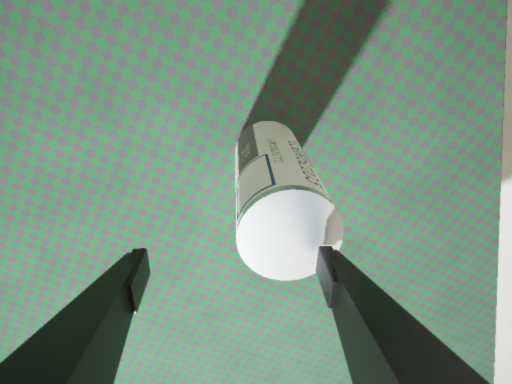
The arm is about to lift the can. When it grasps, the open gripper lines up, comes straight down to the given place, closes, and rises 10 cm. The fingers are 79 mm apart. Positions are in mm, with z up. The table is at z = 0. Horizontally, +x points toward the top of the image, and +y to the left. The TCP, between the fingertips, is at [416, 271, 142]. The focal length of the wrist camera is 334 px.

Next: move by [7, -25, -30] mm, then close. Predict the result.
It's held firmly, and lifts cleanly.
